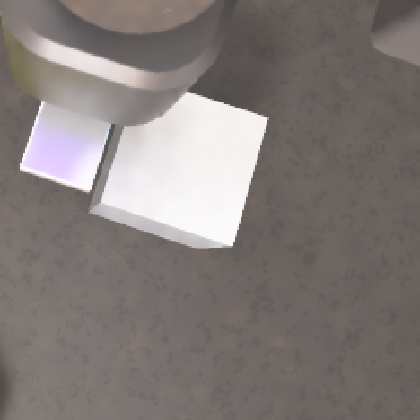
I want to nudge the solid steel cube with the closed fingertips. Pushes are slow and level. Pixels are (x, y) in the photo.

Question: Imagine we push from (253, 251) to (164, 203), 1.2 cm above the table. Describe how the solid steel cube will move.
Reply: It slides, and turns clockwise by about 15° (seen from above).
